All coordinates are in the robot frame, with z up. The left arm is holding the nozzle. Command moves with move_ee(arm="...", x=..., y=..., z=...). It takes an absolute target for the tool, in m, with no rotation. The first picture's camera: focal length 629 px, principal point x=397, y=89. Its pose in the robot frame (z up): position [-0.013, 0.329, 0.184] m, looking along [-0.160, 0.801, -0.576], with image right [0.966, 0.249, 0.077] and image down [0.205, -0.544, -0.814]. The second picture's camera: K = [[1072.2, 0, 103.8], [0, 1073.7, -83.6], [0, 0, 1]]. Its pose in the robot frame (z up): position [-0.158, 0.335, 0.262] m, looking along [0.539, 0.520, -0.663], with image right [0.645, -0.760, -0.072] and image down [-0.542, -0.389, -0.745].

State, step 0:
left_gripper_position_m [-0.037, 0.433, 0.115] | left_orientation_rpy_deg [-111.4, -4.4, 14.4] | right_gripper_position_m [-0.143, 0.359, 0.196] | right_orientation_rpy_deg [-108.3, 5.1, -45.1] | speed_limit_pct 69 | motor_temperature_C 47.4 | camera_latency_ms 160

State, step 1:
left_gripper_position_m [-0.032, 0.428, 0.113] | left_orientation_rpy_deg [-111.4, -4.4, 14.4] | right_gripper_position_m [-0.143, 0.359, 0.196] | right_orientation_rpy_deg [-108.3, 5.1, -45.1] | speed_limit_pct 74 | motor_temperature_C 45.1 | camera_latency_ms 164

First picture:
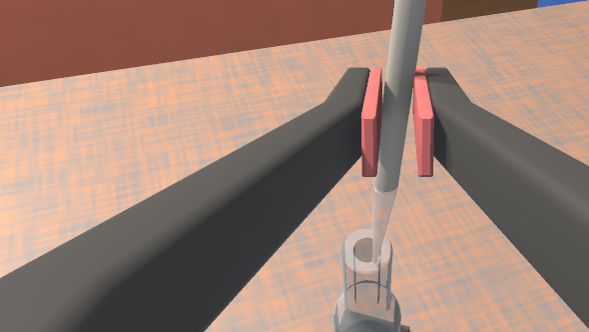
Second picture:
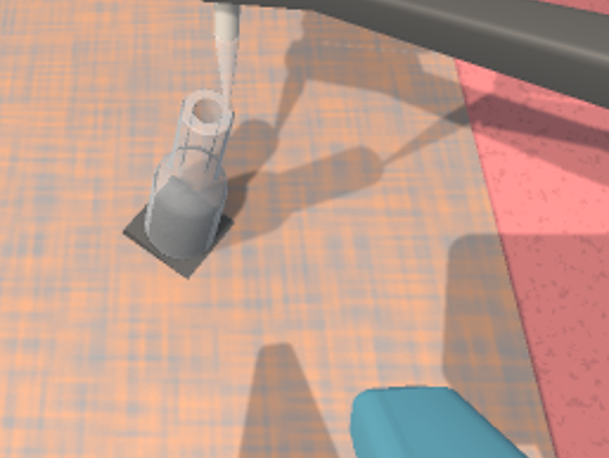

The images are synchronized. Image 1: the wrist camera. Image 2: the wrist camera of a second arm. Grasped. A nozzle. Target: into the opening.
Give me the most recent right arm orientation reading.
[-108.3, 5.1, -45.1]
